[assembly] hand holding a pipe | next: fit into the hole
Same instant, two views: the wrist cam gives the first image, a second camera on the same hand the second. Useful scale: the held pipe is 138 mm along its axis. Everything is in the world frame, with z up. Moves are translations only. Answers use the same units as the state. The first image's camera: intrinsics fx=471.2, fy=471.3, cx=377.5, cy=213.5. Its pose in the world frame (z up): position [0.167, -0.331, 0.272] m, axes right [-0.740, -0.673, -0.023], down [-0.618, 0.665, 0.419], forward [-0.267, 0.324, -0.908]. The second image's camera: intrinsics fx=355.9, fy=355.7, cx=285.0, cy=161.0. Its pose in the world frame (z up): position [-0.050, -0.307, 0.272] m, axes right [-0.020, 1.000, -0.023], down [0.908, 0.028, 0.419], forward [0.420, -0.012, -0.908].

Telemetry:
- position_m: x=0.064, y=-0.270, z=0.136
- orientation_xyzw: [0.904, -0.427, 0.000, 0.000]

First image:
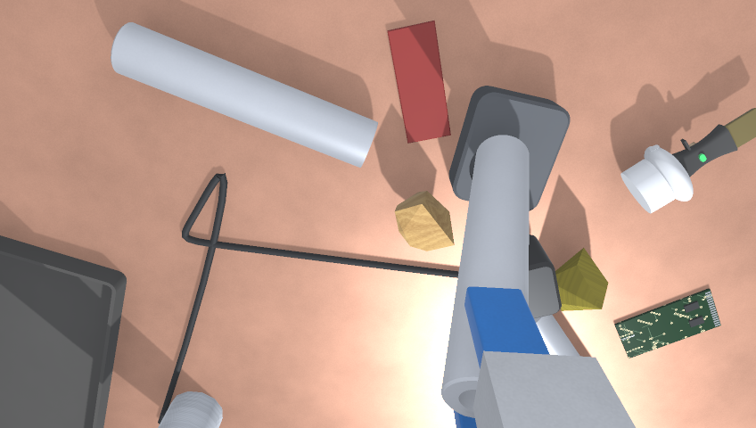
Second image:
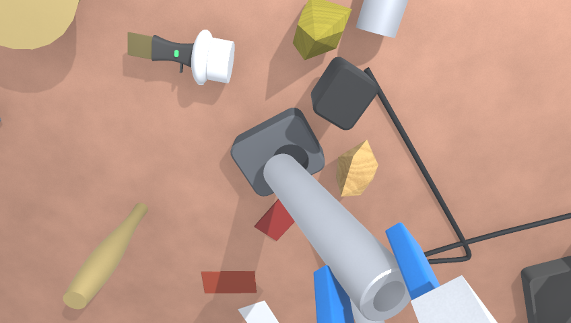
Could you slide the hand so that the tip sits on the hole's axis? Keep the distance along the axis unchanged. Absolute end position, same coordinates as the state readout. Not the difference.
x=0.059, y=-0.263, z=0.136
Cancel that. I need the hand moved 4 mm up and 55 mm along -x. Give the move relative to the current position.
x=-0.055, y=0.000, z=0.004
